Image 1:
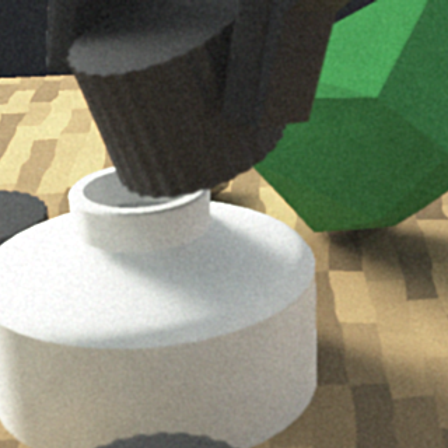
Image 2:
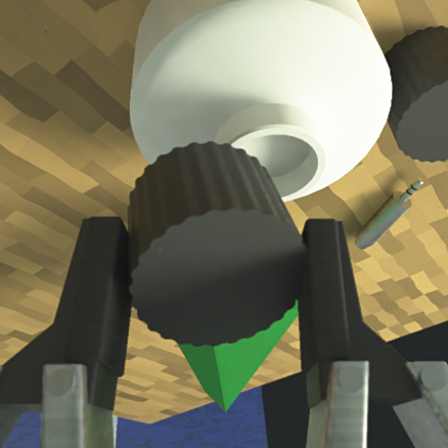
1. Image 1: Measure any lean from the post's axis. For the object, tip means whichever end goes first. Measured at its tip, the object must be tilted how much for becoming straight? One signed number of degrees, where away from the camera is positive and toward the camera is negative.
-8°
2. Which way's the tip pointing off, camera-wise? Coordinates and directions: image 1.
Away from the camera.
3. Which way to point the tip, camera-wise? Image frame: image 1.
Toward the camera.
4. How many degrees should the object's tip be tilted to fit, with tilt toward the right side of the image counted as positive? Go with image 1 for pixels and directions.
-16°
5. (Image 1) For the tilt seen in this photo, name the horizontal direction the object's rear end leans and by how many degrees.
Left, 16°
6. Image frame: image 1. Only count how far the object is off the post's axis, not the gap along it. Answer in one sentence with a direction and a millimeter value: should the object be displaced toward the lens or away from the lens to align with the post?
It should be displaced 13.0 mm away from the lens.
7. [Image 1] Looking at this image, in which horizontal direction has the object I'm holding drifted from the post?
To the right.
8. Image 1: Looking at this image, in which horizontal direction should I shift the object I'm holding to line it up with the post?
To the left.
